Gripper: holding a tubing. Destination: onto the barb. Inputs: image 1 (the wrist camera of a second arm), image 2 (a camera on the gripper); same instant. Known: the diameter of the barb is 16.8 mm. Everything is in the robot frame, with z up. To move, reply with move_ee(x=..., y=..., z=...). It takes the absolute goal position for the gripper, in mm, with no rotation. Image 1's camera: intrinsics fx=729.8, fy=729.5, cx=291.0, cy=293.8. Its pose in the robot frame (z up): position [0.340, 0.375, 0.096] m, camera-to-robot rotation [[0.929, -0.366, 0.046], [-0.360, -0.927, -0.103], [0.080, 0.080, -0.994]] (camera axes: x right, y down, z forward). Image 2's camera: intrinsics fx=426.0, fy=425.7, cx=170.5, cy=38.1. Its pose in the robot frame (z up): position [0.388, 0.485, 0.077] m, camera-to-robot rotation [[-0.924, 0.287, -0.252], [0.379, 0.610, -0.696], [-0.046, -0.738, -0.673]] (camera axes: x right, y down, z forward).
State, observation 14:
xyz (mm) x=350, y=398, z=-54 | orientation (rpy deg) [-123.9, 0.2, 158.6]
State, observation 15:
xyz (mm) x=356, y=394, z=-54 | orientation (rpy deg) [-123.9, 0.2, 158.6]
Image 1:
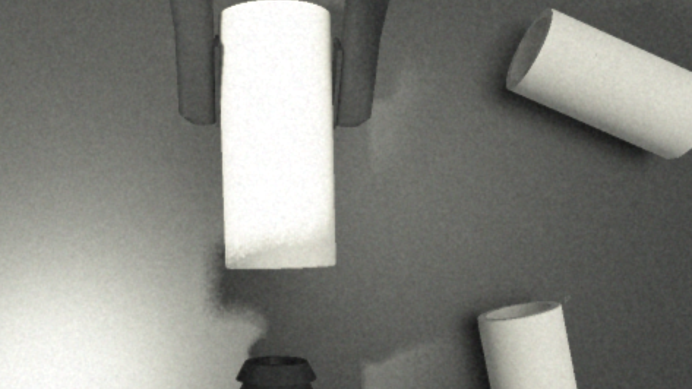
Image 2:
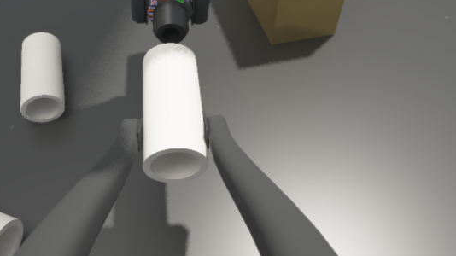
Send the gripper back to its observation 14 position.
move_ee(x=350, y=398, z=-54)
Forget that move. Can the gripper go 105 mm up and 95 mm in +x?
move_ee(x=451, y=394, z=51)
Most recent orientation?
[-123.9, 0.2, 158.6]
